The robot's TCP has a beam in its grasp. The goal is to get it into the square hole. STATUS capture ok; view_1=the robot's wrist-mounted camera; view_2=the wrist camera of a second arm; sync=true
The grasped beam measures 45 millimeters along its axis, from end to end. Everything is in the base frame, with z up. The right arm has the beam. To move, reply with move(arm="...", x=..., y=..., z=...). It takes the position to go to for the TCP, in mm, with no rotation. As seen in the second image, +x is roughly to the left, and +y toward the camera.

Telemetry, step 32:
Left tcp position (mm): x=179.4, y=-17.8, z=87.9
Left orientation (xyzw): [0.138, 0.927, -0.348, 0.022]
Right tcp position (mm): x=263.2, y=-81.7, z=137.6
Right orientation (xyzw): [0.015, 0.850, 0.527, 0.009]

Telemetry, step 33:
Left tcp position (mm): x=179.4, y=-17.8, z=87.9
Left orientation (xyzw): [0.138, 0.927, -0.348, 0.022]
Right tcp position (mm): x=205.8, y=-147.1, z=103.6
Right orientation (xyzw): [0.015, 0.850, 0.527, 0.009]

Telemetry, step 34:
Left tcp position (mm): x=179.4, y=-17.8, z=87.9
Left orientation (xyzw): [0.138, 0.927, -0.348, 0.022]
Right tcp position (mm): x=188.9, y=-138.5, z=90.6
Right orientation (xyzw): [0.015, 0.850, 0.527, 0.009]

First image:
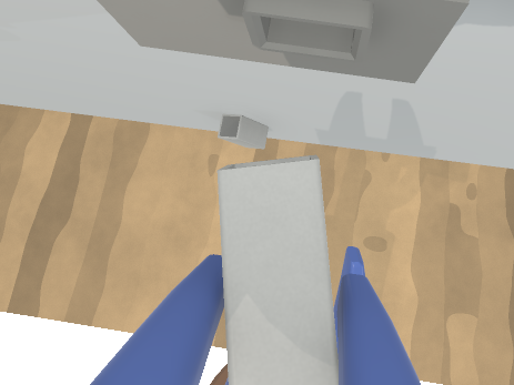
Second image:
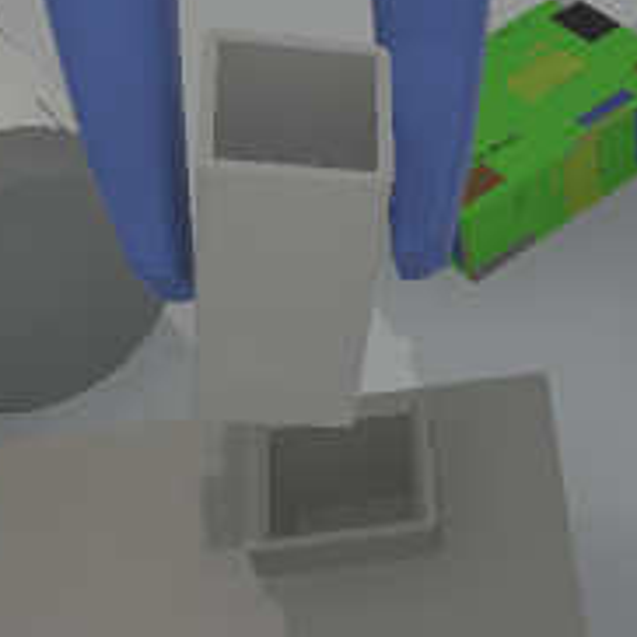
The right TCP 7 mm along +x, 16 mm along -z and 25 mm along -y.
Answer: move(arm="right", x=195.9, y=-163.5, z=74.6)
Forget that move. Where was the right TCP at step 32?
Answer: x=263.2, y=-81.7, z=137.6
